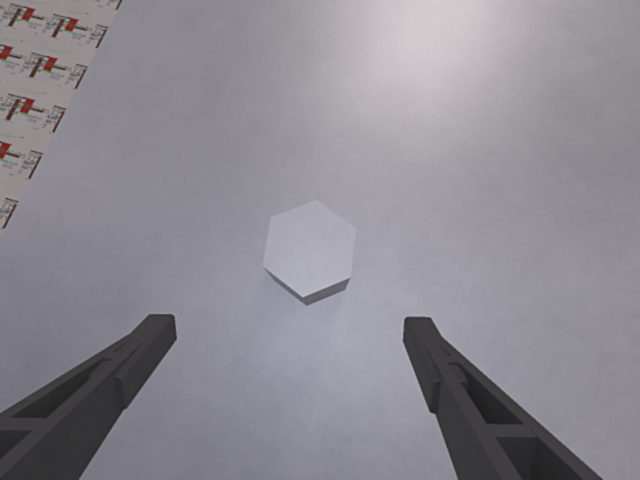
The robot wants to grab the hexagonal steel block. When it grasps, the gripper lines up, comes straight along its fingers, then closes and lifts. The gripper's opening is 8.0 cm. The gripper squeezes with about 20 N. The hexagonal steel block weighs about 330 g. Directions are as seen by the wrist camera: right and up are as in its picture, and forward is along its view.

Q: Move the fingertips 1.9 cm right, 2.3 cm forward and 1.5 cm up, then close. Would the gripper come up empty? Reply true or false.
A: true

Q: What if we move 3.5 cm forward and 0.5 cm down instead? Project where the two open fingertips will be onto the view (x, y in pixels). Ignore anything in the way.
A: [205, 320] and [385, 322]

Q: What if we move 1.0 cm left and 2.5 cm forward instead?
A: [174, 313] and [365, 315]

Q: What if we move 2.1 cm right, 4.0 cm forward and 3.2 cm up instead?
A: [253, 237] and [429, 238]
